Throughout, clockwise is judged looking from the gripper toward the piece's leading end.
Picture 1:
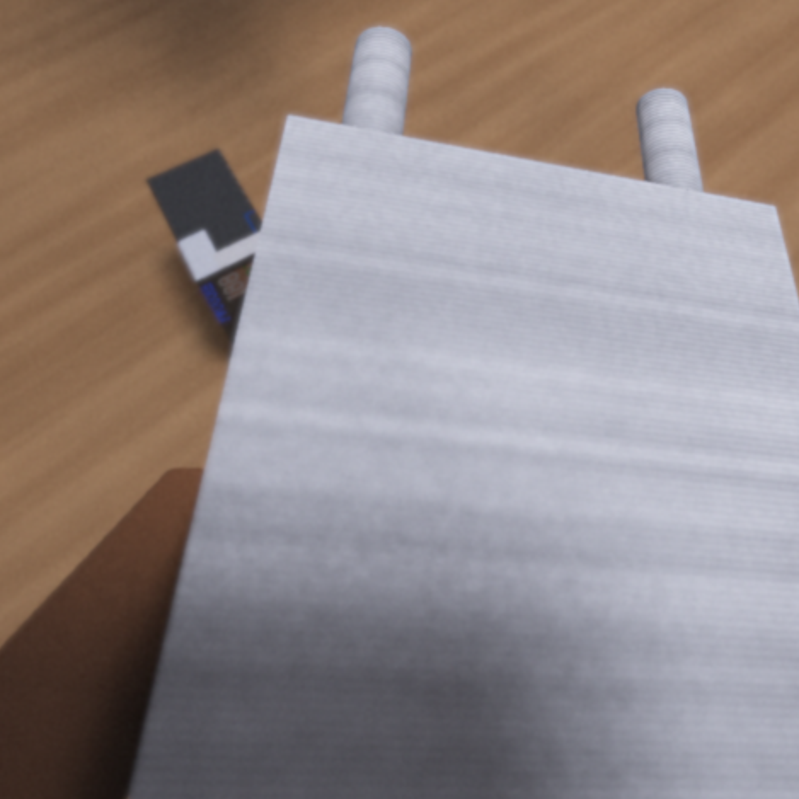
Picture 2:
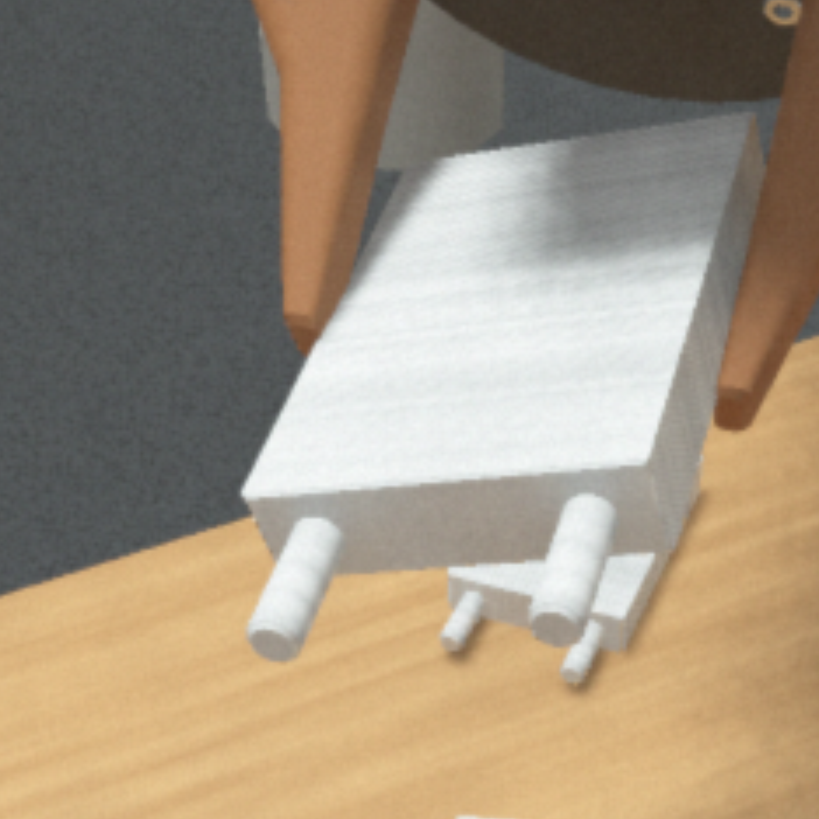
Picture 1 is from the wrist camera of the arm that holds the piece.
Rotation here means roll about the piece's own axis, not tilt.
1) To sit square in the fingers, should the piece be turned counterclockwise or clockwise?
Counterclockwise
